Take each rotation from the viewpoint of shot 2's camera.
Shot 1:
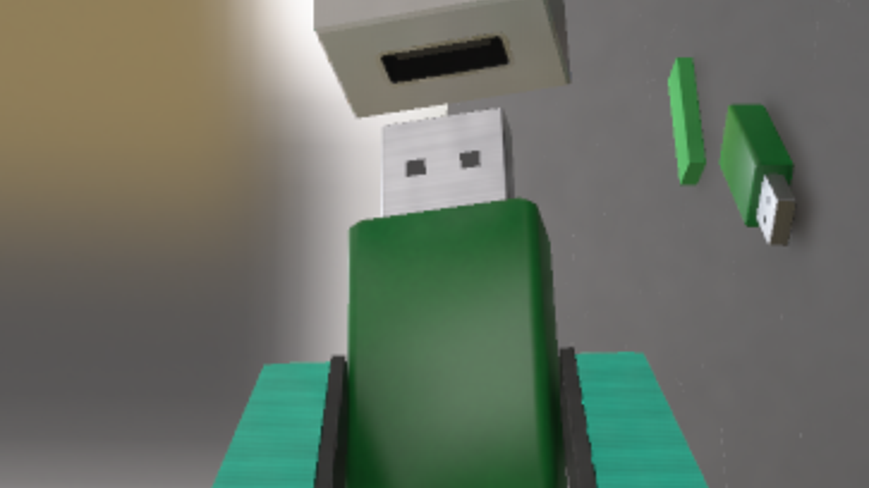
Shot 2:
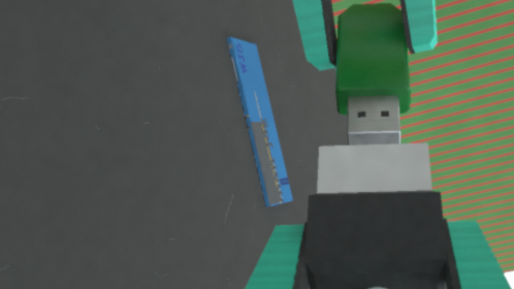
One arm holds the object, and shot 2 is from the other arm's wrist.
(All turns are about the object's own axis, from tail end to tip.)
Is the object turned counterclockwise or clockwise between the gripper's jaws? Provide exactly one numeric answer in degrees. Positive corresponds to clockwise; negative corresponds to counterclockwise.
11.1
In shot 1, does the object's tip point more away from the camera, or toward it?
away
